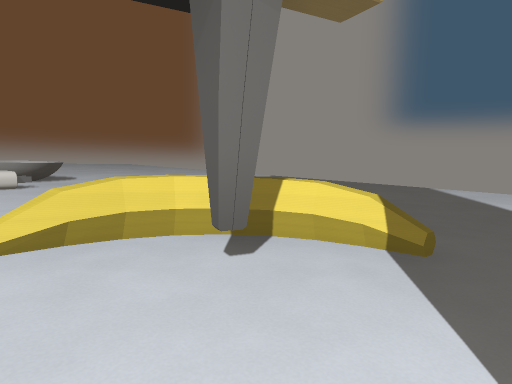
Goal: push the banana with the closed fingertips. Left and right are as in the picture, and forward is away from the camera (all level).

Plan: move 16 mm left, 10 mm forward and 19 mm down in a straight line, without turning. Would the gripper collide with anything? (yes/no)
yes
